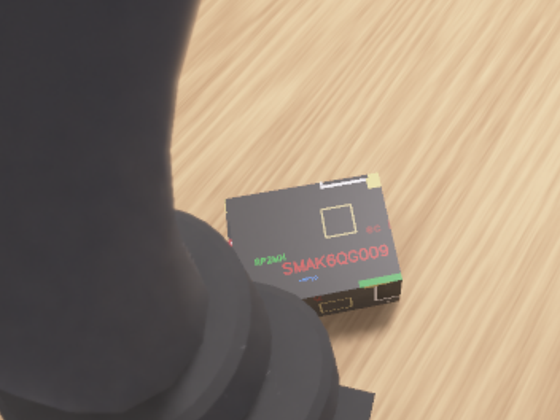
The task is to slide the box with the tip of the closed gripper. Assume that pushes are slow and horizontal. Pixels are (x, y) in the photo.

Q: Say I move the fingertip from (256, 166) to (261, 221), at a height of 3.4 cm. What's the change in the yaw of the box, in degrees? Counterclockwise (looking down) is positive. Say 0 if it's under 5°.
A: 20
